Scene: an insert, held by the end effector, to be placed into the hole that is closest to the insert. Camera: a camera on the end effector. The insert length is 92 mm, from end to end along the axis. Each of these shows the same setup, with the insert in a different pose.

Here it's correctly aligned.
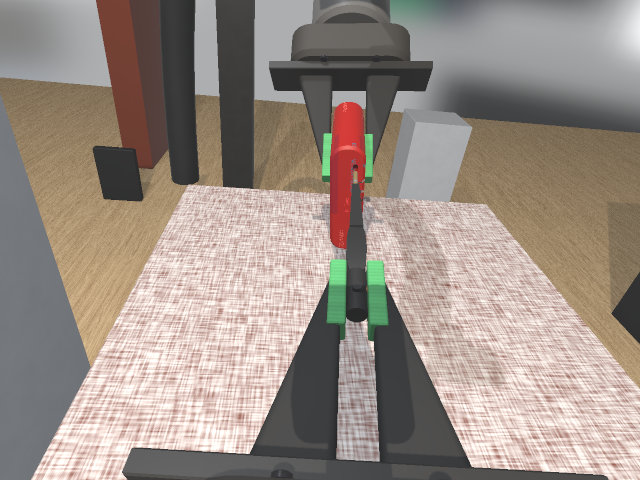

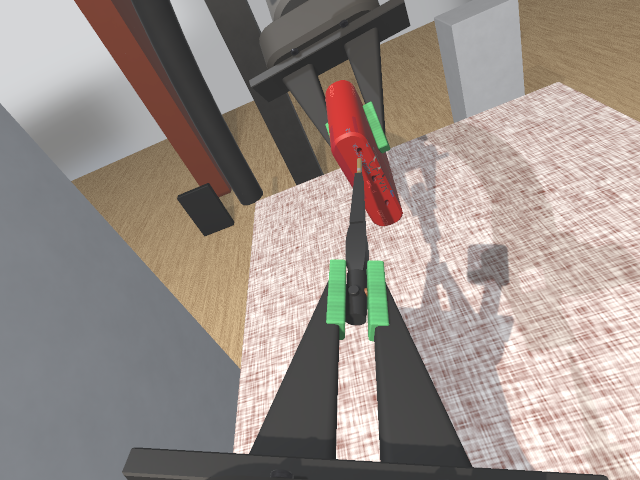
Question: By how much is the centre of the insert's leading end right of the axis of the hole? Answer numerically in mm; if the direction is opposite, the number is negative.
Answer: -1.1

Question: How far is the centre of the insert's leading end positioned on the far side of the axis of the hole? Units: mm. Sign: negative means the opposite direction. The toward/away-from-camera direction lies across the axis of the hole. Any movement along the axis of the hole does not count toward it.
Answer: +1.7
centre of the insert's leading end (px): (359, 160)
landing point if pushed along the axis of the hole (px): (358, 154)
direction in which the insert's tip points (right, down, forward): [0.08, -0.73, 0.68]

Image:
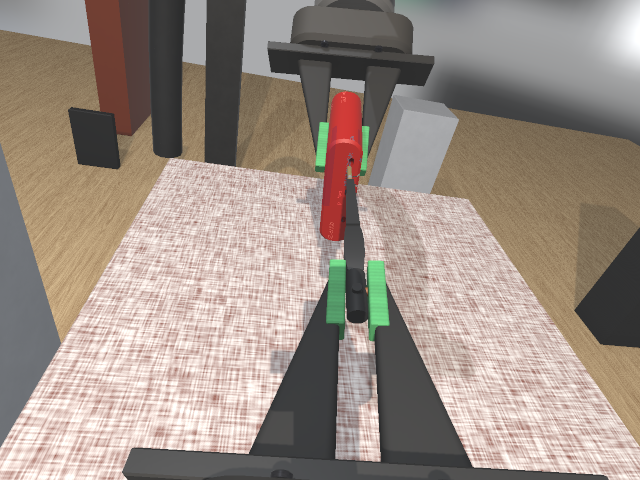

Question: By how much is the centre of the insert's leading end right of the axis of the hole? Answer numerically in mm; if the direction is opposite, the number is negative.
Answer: -1.1

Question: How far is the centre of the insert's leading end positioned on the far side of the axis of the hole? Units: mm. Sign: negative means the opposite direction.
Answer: +0.6
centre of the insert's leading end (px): (349, 169)
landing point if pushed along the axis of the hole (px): (349, 162)
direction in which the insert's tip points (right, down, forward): [0.02, -0.68, 0.73]
